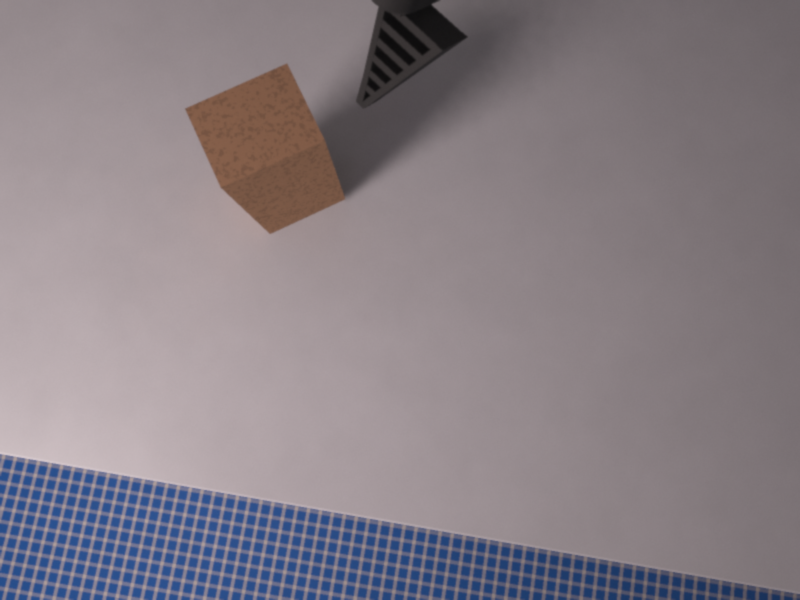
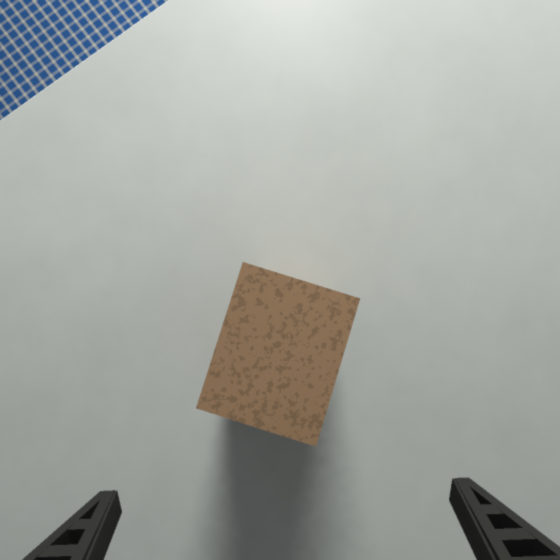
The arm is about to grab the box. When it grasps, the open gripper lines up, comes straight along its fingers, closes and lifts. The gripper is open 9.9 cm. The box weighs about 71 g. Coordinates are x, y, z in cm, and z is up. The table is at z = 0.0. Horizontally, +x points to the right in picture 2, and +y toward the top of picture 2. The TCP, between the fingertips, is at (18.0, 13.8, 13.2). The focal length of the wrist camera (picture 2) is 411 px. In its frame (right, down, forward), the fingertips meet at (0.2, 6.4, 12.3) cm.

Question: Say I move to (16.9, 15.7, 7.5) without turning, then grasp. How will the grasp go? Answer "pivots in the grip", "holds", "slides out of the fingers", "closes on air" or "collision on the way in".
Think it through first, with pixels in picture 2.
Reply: Open fingertips: (146, 396) and (370, 388)
Their height above the table: 7.5 cm
Way in: clear.
The fingers overlap it by 2.3 cm from their tips.
Width at the pads: 5.3 cm
Once gripped, the pads press on it about 10° from head-on.
Weight: about 71 g
Center of mass: (278, 342)
The pads can hold that.
Answer: holds
